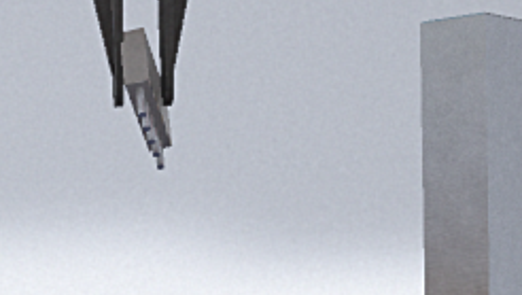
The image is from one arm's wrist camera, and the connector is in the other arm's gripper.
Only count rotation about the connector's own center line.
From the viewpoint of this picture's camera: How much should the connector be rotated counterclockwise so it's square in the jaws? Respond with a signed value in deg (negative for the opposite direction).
-17.5

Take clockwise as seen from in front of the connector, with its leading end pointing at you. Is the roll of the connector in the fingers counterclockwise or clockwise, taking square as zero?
Counterclockwise

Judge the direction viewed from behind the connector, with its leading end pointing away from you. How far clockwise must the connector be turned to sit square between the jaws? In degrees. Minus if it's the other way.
-17.5
